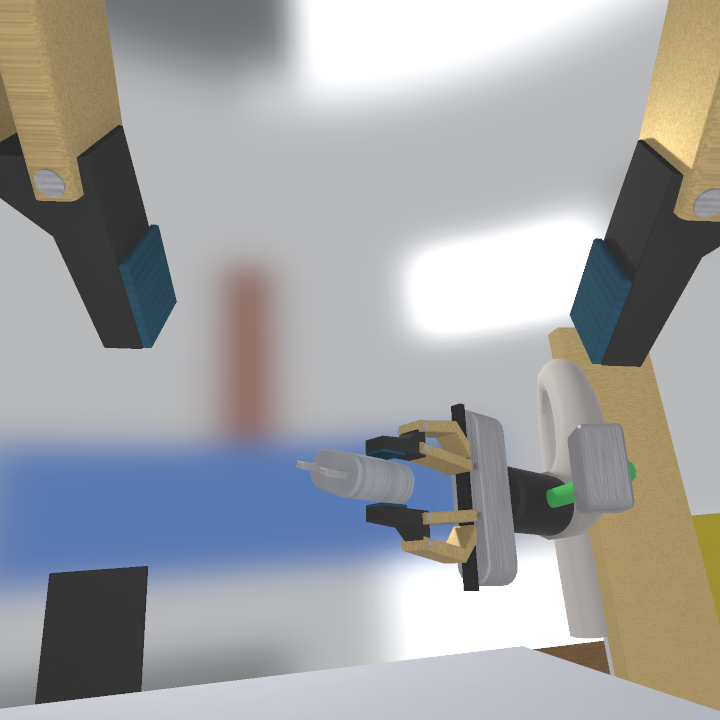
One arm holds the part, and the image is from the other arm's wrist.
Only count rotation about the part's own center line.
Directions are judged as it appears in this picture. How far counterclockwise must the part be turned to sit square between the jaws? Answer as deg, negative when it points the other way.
18.2
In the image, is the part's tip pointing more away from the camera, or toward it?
toward
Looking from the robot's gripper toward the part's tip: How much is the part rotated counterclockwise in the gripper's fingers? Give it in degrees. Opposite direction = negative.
18.2
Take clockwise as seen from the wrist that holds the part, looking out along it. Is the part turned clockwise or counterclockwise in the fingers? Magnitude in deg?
18.2° counterclockwise
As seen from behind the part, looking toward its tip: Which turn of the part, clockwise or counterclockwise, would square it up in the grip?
clockwise
